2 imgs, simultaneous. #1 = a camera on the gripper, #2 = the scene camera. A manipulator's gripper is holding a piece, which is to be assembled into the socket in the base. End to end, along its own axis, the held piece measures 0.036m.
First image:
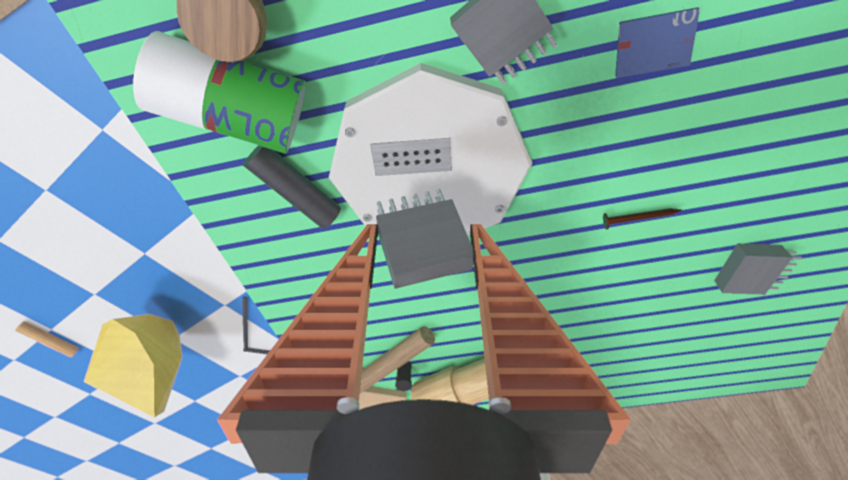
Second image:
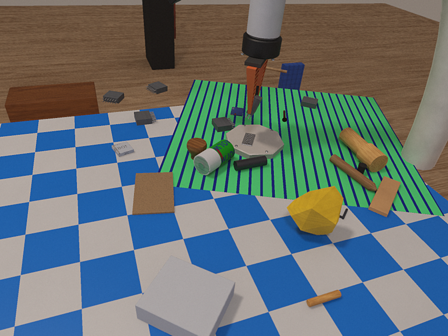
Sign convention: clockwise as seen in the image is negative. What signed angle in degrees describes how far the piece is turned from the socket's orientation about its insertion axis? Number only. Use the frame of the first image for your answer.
-5

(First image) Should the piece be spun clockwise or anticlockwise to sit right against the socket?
anticlockwise

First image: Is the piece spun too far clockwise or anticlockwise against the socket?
clockwise

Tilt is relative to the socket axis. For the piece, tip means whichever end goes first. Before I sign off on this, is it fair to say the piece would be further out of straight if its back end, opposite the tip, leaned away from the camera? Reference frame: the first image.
Yes

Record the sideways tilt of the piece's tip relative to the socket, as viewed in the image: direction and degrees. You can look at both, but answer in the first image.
Left, 18°

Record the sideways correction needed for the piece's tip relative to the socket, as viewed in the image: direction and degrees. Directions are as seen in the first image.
Right, 18°

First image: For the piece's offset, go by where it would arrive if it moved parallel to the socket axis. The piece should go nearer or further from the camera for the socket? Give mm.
Further, 5 mm.
